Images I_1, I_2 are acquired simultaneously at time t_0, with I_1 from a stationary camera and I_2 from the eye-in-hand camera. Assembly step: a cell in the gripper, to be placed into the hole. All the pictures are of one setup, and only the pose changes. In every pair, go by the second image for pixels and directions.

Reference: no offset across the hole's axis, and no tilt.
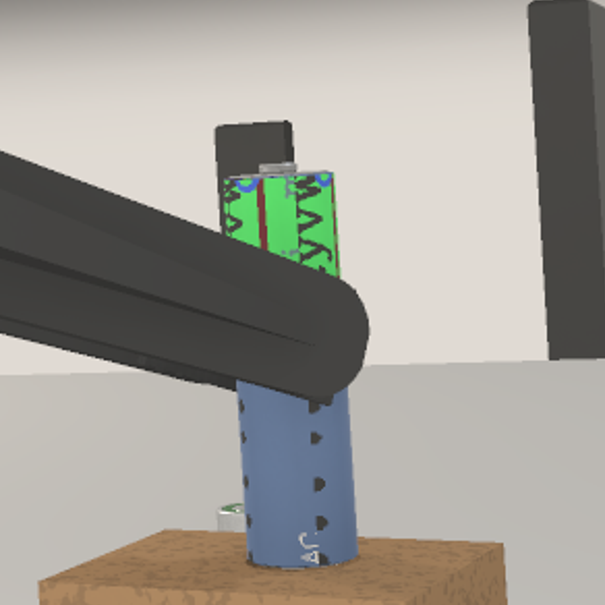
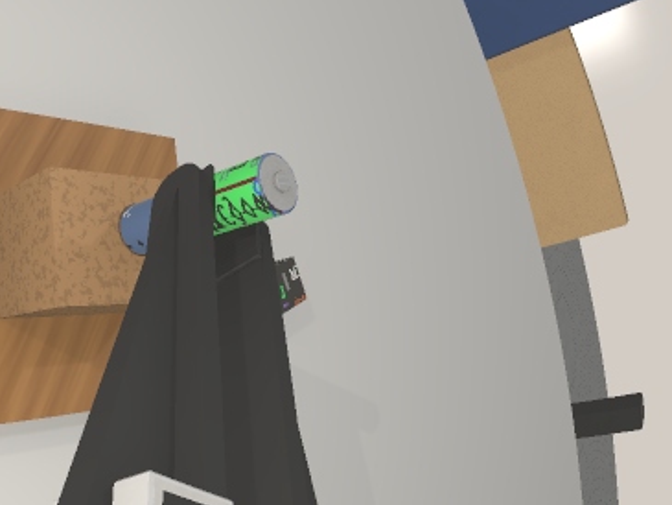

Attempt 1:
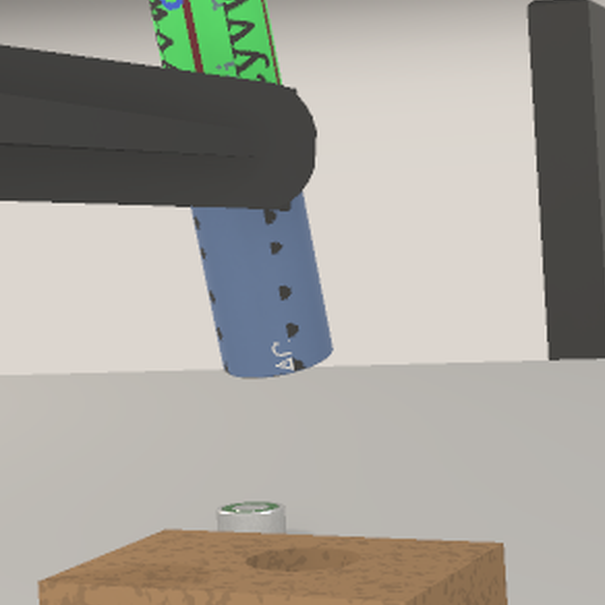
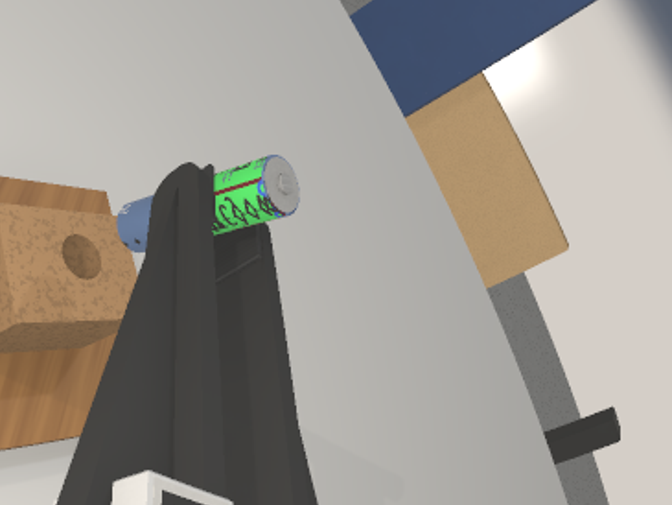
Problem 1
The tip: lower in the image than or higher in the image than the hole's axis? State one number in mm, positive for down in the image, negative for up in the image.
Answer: 1.2
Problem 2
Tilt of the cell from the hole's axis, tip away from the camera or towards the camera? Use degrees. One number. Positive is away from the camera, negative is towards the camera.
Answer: 8

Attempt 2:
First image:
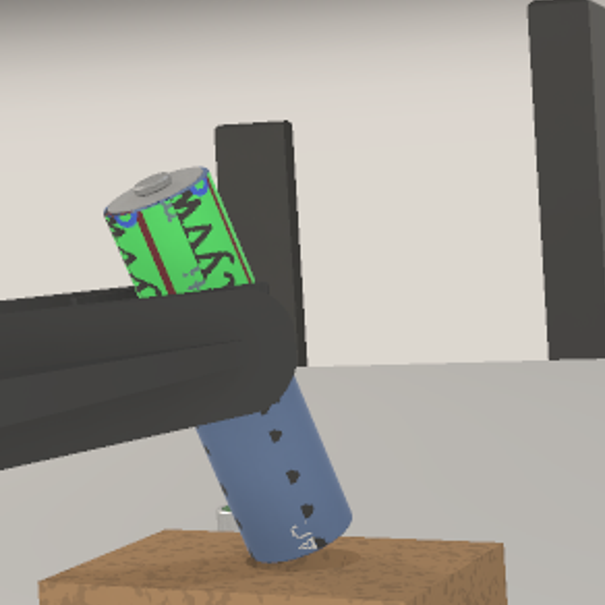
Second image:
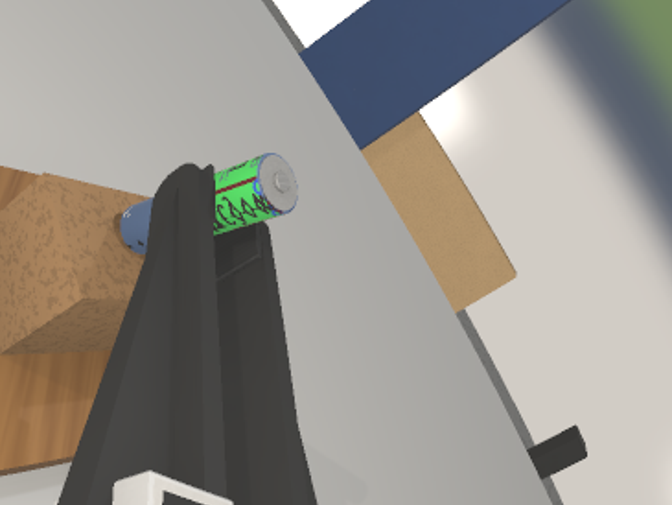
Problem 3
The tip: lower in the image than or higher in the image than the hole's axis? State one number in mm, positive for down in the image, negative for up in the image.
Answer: -0.1
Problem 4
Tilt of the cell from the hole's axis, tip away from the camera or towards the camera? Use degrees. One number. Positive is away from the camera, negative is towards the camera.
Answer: 19

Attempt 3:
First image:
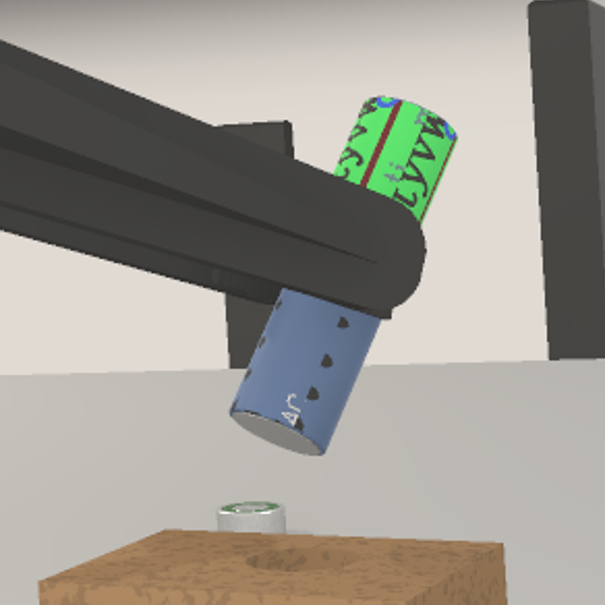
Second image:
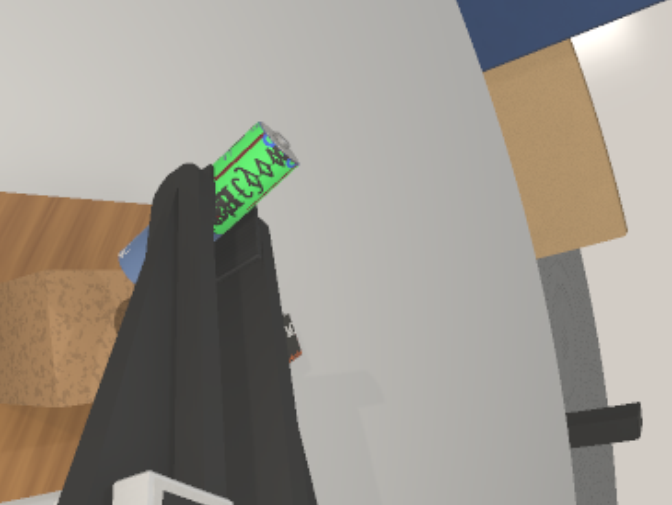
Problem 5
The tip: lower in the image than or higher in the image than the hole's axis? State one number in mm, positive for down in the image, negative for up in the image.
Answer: -13.5
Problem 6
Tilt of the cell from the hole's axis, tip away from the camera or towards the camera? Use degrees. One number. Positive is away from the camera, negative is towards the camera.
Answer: -21

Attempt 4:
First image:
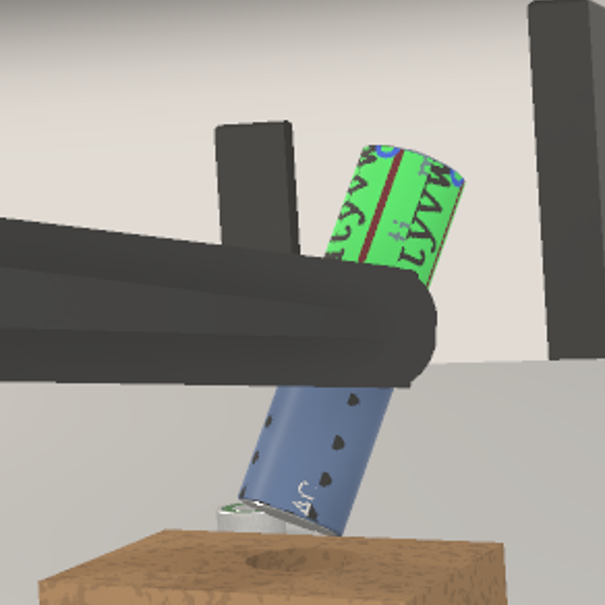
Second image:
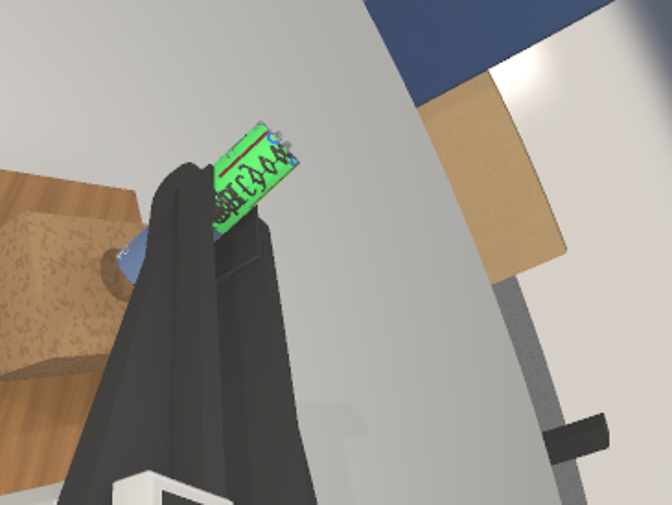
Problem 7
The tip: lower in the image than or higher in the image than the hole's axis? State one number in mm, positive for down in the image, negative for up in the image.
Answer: 1.5
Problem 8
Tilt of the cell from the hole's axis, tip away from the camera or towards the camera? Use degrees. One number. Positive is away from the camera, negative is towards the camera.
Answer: -22
